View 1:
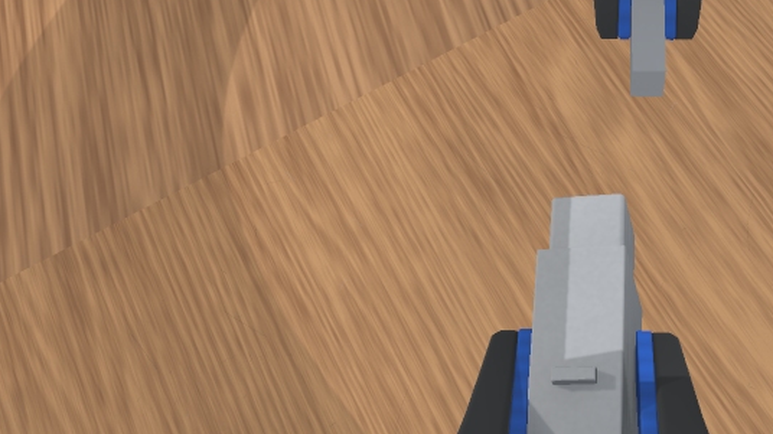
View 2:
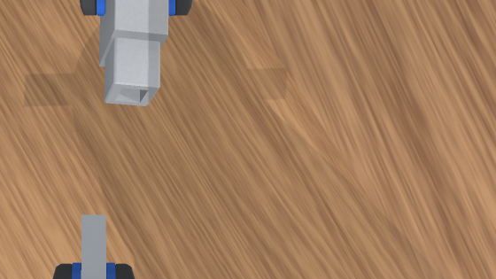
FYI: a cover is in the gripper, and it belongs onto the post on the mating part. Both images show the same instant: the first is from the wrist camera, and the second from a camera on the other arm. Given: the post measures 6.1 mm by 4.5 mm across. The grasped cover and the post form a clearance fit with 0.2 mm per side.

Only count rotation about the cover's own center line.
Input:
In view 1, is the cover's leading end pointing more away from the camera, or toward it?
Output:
Away
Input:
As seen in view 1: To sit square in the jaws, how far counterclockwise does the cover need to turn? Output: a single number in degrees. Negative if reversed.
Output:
-10
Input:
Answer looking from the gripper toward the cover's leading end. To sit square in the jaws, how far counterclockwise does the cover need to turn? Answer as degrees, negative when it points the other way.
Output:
-10
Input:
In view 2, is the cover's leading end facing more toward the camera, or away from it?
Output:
Toward
